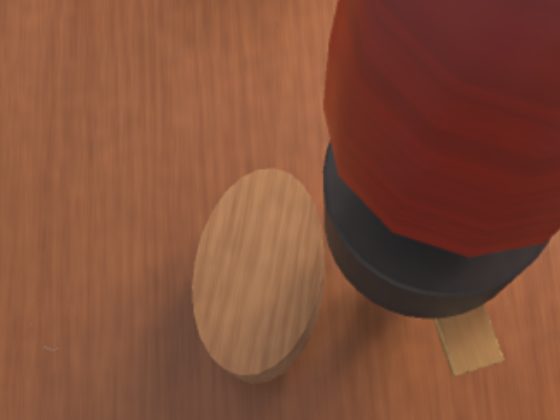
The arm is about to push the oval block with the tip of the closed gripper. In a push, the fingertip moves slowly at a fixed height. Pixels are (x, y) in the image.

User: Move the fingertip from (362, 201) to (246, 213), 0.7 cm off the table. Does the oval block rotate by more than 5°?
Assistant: Yes.
